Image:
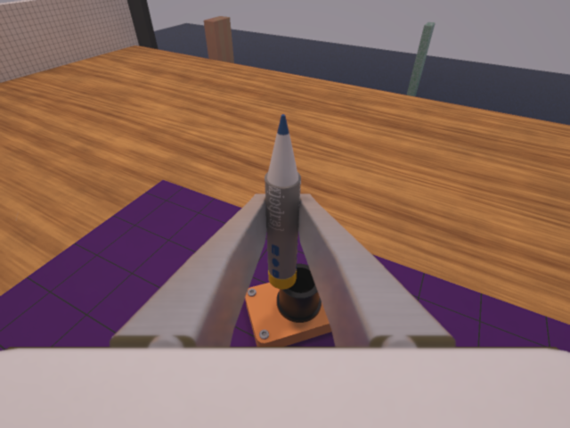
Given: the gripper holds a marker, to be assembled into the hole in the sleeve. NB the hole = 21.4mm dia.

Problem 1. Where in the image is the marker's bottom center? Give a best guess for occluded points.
[282, 278]
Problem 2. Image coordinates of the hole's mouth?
[300, 279]
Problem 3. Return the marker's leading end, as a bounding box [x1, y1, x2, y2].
[270, 269, 294, 288]
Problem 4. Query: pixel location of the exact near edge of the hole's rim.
[300, 293]
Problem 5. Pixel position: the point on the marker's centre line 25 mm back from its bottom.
[282, 252]
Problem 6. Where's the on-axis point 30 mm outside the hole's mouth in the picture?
[301, 249]
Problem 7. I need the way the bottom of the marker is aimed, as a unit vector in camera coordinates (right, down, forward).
[0.00, 0.77, 0.64]
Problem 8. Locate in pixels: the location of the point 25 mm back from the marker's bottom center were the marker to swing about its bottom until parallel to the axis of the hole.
[282, 252]
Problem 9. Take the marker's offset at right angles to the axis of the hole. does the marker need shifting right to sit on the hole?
yes
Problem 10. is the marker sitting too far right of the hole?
no
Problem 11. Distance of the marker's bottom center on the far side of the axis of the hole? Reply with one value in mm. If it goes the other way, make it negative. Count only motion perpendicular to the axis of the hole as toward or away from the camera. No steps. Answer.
-8.2
